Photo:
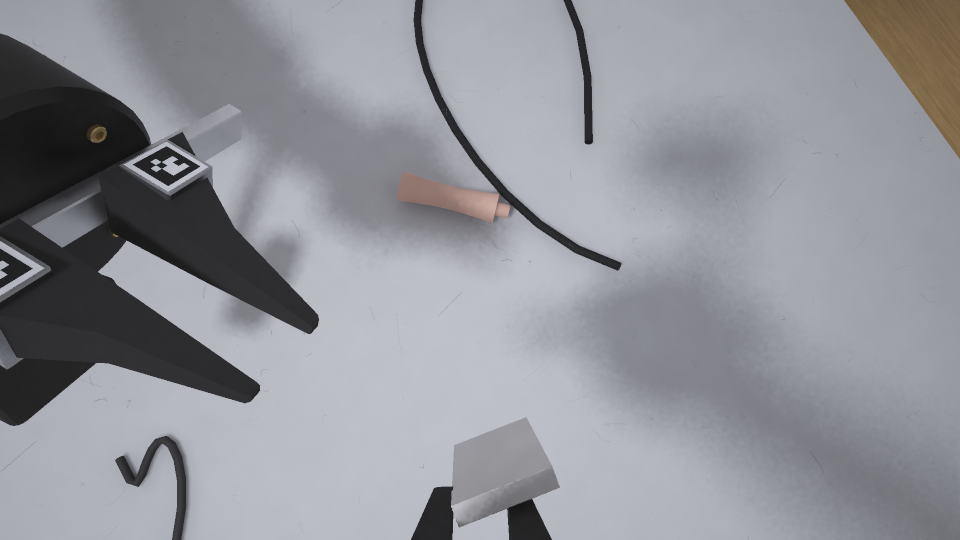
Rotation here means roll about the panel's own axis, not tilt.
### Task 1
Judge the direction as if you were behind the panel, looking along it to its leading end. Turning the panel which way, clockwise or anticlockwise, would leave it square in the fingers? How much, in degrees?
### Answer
Clockwise, 20°

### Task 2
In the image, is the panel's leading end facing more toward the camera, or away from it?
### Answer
Away

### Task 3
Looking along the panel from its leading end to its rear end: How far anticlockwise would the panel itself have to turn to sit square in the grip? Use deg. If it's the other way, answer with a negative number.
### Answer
20

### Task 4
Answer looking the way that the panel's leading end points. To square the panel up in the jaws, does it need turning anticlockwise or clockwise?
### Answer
Clockwise

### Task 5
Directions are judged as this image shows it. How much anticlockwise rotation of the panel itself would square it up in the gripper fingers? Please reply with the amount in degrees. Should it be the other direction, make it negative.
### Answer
-20
